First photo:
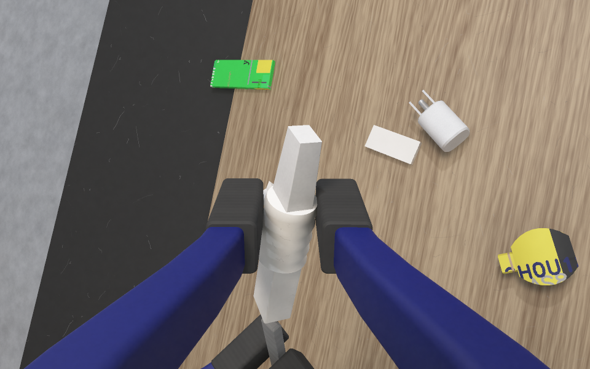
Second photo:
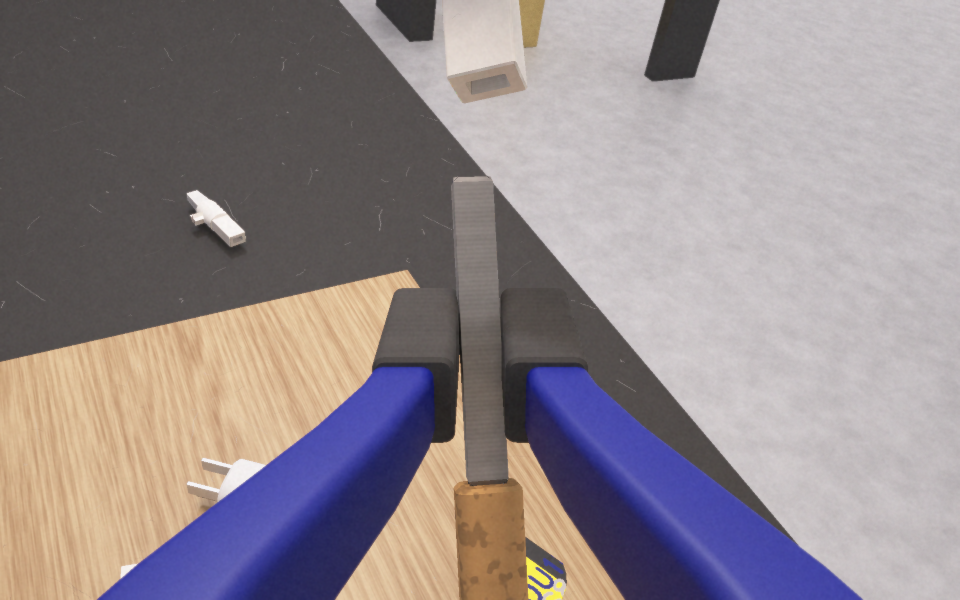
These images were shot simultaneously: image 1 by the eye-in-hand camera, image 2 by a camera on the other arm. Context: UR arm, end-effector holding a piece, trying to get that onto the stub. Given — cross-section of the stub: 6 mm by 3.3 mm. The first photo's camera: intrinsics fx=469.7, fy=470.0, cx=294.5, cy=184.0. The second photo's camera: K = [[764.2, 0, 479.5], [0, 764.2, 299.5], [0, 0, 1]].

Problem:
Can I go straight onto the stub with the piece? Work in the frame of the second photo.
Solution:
Not yet. Swing the piece's rear end 16° to the near side, pivoting on its leading end. Roll it 23° counterclockwise, as seen from its rear end. Shift the piece 3.2 mm left. Then slide it straight on.
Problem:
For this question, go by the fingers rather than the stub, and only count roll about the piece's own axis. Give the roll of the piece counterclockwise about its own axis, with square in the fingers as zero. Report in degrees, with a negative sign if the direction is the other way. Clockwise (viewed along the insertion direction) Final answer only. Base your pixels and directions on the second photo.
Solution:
21
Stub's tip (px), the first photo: (270, 321)
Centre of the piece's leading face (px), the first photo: (271, 306)
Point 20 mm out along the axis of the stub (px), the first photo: (264, 286)
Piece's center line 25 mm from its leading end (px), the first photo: (283, 243)
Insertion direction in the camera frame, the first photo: [0.06, 0.69, 0.72]
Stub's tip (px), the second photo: (471, 177)
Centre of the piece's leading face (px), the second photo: (487, 84)
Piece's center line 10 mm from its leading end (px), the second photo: (483, 27)
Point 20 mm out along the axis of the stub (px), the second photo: (464, 44)
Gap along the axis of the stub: 13.7 mm
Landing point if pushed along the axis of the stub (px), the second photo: (492, 176)
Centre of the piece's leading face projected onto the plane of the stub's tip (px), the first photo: (275, 329)
